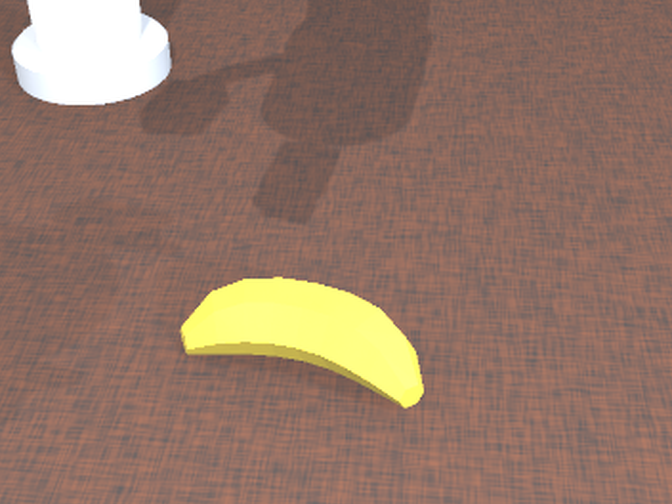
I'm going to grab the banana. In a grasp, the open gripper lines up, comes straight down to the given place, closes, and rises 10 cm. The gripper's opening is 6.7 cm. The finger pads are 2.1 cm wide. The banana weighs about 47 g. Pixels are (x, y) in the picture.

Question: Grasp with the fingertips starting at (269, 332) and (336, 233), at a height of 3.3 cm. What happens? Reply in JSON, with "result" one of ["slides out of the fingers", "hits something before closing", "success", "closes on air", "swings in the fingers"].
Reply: {"result": "closes on air"}
